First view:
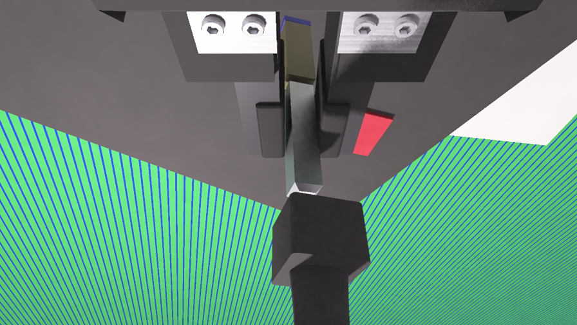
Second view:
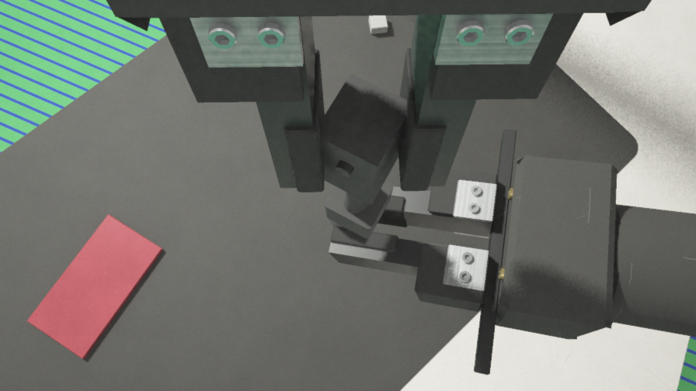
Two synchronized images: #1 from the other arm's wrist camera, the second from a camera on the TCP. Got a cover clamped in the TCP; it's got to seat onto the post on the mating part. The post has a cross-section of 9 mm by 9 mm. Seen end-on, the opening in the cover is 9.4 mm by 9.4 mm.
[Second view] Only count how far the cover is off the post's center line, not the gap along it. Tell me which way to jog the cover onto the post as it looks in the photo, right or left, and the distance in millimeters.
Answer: Left, 7.5 millimeters
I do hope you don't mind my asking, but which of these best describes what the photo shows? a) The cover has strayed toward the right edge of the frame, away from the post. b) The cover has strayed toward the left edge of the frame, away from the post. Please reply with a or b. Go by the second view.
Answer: a
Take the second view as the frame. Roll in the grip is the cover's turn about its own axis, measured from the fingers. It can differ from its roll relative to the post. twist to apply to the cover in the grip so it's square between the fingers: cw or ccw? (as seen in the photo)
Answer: ccw
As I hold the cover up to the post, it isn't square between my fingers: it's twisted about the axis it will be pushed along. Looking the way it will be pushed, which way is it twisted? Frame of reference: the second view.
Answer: Clockwise
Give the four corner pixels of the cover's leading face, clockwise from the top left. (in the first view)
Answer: (291, 190), (363, 202), (335, 236), (271, 228)
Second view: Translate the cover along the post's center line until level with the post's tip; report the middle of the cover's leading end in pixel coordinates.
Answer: (360, 214)
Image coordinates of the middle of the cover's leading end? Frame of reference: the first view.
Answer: (315, 215)
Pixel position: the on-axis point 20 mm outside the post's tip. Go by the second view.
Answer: (333, 192)
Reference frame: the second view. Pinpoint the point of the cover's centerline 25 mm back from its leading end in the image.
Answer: (359, 187)
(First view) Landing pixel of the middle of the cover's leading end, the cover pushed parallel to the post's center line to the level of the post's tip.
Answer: (312, 179)
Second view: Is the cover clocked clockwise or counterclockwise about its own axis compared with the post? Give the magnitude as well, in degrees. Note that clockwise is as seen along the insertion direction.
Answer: 0 degrees
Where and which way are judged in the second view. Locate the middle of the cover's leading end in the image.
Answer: (358, 207)
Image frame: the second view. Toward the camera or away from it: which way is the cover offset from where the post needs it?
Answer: Toward
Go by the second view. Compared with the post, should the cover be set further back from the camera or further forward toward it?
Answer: Further back
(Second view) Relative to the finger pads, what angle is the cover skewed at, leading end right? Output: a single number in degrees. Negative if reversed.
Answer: 0
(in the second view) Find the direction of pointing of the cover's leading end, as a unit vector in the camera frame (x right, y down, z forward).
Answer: [0.00, 0.30, 0.95]
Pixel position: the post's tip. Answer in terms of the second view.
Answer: (338, 206)
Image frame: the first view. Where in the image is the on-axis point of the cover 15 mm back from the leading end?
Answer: (318, 268)
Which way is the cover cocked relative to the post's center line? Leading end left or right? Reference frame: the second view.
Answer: Left
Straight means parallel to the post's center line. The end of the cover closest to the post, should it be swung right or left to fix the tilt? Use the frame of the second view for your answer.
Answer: It should be swung right.
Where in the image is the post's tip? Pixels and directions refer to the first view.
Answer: (304, 196)
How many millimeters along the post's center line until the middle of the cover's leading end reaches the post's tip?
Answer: 11.4 mm
